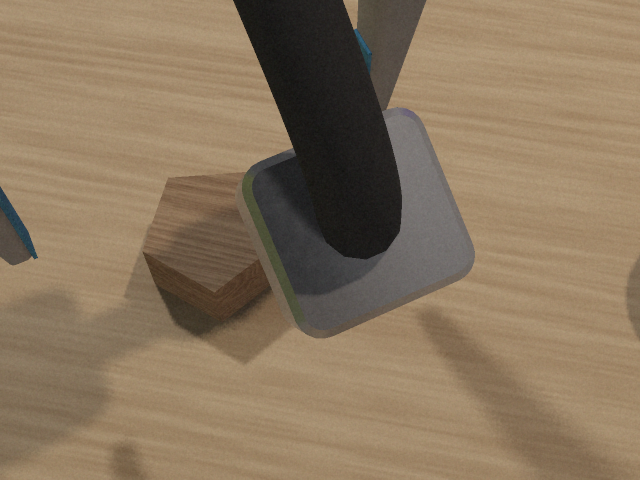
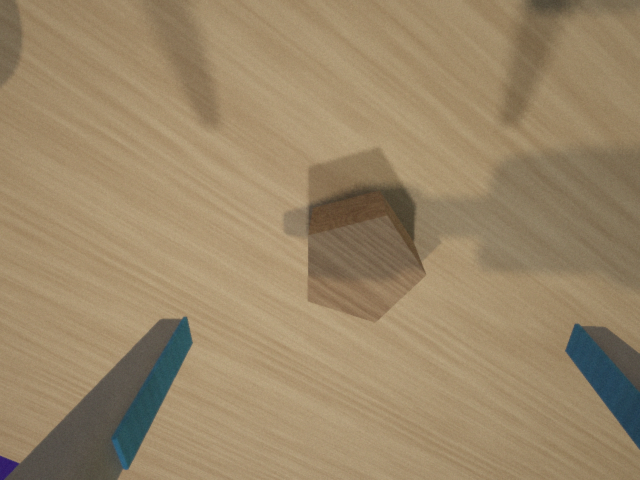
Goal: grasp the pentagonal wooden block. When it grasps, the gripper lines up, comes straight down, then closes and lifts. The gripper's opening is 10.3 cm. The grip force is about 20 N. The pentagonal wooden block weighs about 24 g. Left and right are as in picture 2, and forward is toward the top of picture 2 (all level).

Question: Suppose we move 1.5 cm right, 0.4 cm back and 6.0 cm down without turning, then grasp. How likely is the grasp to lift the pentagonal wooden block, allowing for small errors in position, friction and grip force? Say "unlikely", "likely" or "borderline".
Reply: likely
